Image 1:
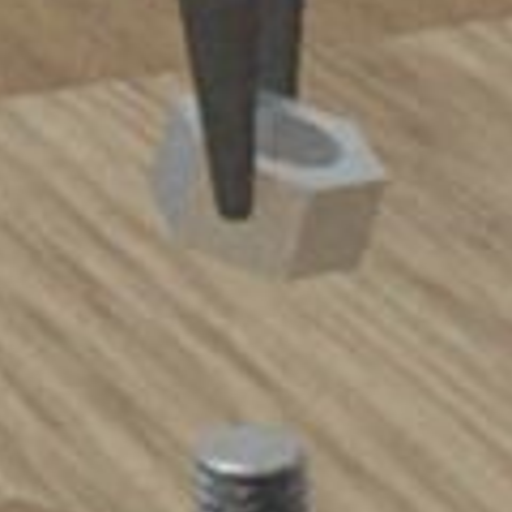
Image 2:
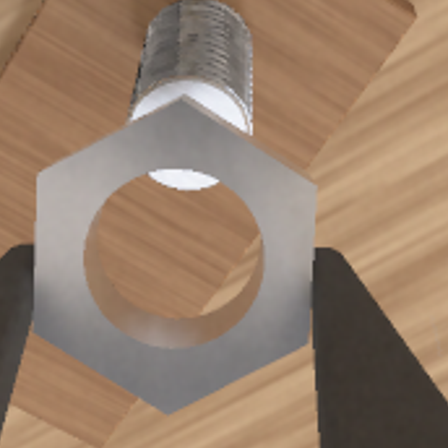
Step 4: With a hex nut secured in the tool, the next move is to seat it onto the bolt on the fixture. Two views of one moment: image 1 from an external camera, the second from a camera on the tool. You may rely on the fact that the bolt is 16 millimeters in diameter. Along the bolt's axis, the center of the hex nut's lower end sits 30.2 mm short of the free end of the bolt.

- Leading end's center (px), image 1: (251, 229)
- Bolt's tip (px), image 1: (250, 445)
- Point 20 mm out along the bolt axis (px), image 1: (243, 302)
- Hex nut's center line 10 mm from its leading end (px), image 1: (273, 161)
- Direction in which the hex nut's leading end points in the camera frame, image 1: [-0.27, 0.88, 0.39]
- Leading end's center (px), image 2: (179, 238)
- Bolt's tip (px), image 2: (187, 136)
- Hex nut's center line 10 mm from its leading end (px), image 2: (175, 253)
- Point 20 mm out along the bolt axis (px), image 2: (179, 208)
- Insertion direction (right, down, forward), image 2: [0.00, -0.44, 0.90]
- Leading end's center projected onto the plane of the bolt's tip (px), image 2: (192, 123)
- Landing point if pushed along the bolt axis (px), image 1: (261, 447)
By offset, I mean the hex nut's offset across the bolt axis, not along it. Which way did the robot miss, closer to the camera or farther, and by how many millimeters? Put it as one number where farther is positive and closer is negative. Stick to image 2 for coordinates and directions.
-1.7 mm
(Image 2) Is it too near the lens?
Yes
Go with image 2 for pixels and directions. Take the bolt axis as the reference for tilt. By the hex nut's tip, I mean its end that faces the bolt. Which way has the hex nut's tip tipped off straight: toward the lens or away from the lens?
Away from the lens, by 19.3°.
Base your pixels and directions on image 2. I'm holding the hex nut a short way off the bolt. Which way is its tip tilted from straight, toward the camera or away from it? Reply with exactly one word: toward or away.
away
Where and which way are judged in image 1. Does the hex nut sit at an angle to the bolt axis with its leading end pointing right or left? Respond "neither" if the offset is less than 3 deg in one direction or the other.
Left
